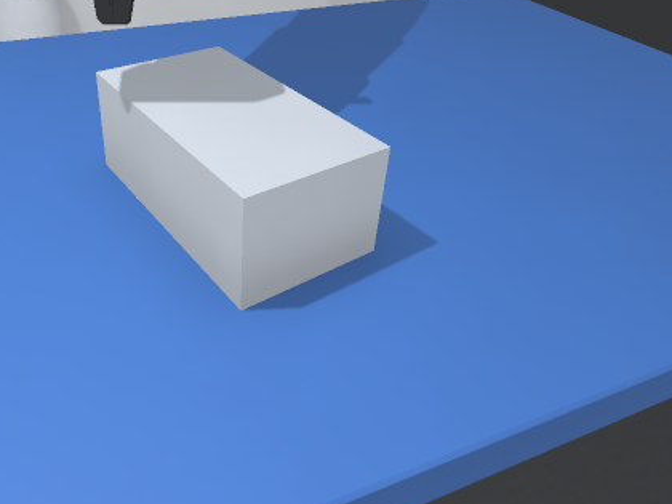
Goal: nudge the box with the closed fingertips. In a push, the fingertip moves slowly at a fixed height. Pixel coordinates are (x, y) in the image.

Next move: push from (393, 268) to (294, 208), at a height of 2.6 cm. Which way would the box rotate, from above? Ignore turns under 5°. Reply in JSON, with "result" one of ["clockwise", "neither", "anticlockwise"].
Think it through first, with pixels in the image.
In the image, it goes mostly left.
The center of mass is at (227, 156). Projected to the push's height, it's at (227, 168).
The push's line passes through the center of mass.
Pushing left, through the center of mass, slides it with almost no turn.
Answer: {"result": "neither"}
